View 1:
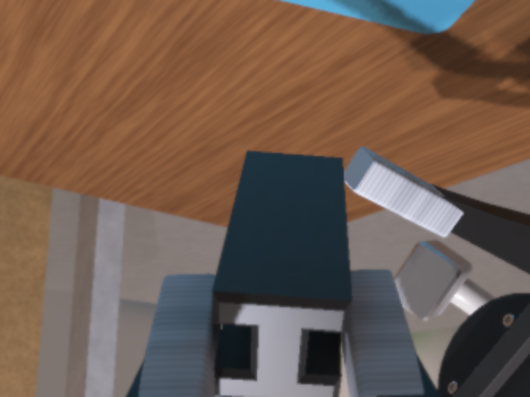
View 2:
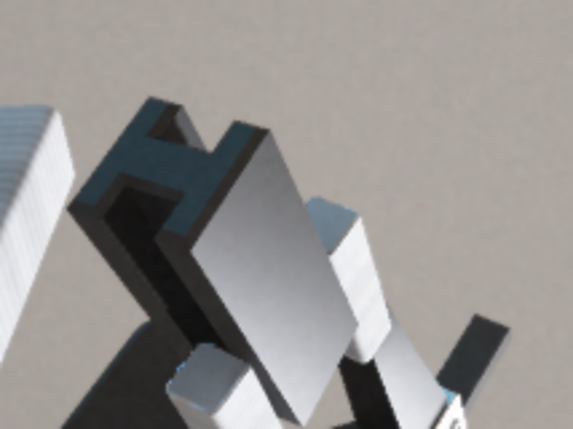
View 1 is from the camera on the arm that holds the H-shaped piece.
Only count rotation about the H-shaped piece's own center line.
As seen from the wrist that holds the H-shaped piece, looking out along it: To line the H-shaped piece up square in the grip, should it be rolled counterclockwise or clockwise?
counterclockwise
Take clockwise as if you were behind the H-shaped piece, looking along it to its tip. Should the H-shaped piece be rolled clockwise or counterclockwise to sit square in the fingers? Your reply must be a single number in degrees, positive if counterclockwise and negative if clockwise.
4
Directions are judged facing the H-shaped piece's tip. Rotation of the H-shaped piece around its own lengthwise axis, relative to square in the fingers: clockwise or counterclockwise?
counterclockwise
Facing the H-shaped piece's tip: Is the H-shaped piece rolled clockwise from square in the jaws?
no
